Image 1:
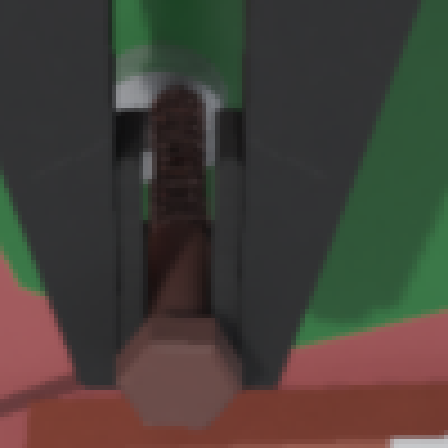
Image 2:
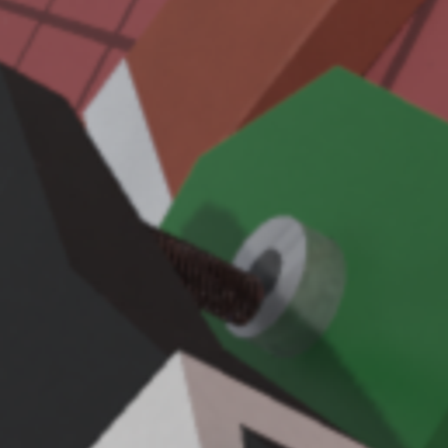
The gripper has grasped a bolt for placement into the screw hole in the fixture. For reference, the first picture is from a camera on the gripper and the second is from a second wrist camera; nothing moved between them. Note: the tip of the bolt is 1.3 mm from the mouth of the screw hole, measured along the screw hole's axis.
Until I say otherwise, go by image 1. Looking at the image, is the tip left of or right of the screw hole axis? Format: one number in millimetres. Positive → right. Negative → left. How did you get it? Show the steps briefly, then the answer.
Tip at (178, 109), screw hole at (160, 129)
Gap along the axis ≈ 1.3 mm
Pushed straight in, it lands at (178, 100)
Its miss has a component of 17.5 px right
Scale that way ≈ 11.39 px/mm
Offset = 17.5 / 11.39 = 1.5 mm
Answer: 1.5

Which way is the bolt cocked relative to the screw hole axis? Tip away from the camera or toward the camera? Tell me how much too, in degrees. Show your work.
If it were straight, the bolt would be seen about 34° from end-on
It's seen about 32° from end-on
Its back end leans 34 - 32 = 2° toward the camera, so its tip points away from the camera
Answer: Away, 2°

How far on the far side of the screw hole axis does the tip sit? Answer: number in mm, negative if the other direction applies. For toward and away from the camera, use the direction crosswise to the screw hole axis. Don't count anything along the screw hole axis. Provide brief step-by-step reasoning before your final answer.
Image 1: tip at (178, 109), screw hole at (160, 129)
Image 2: tip at (247, 302), screw hole at (263, 275)
Let g be the gap along the axis, d the offset away from image 1's camera, and s the offset to the right in image 1
s ≈ 1.5 mm
In image 1 it looks -1.7 mm out along the axis: 0.57 g + 0.82 d - 0.01 s = -1.7
In image 2 it looks 0.2 mm out along the axis: 0.87 g + 0.44 d + 0.23 s = 0.2
Solving: g = 1.3 mm, d = -3.0 mm
Answer: -3.0
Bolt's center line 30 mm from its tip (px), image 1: (179, 326)
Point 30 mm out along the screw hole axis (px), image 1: (158, 357)
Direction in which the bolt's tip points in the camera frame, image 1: [0.00, -0.70, 0.72]
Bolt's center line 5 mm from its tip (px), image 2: (202, 279)
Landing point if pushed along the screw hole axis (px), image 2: (259, 308)

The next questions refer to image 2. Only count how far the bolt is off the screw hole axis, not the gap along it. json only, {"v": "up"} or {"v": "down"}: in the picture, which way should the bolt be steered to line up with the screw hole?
{"v": "up"}

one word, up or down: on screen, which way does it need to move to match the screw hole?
up

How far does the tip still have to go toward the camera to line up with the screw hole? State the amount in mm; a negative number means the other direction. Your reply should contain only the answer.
-1.9
